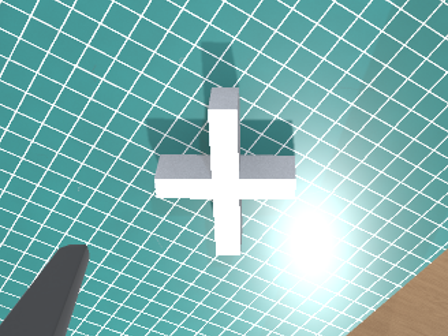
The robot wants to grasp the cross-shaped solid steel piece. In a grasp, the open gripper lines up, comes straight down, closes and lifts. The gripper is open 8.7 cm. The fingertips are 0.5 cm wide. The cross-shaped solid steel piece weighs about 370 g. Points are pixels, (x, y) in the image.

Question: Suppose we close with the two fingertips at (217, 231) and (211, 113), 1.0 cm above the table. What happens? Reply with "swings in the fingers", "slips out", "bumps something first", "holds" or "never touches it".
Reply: bumps something first
